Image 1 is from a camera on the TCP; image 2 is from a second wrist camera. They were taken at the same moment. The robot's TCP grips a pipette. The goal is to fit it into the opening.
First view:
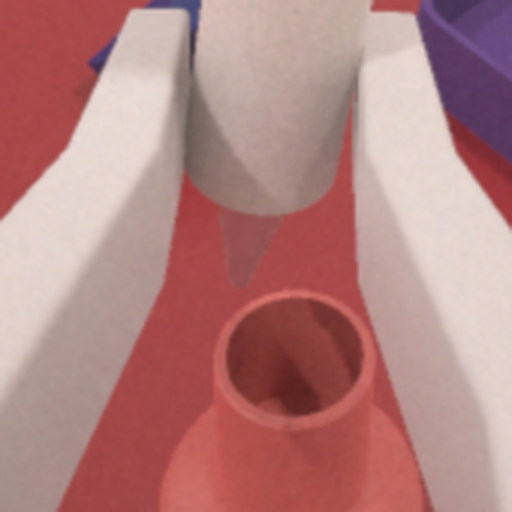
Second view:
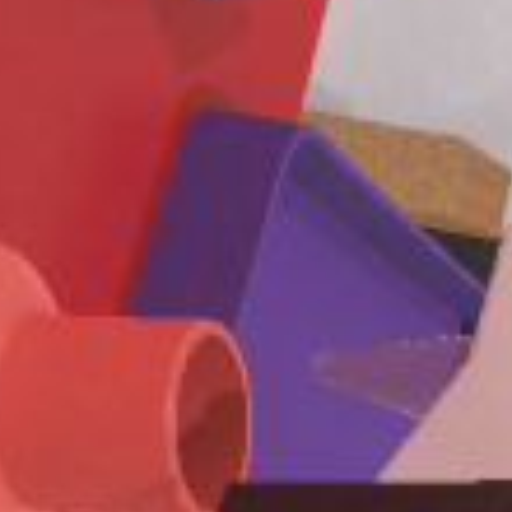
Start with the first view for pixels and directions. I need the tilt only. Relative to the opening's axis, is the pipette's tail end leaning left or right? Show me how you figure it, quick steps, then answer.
Tip at [239, 281]
30 mm back along its center line: [271, 91]
If it were straight, that would be at [237, 89]
The difference has a component of 33.6 px right
At about 8.64 px/mm, that's 33.6 / 8.64 = 3.9 mm
Its tail end leans asin(3.9 / 30) = 7° that way, so its tip points left
Answer: Right
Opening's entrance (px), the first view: [294, 353]
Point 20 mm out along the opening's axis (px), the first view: [297, 238]
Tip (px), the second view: [315, 365]
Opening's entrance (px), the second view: [213, 423]
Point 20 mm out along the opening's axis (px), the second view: [400, 429]
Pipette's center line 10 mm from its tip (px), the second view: [415, 378]
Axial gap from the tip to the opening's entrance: 12.5 mm
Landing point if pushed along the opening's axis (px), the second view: [198, 362]
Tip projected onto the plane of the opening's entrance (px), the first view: [239, 351]
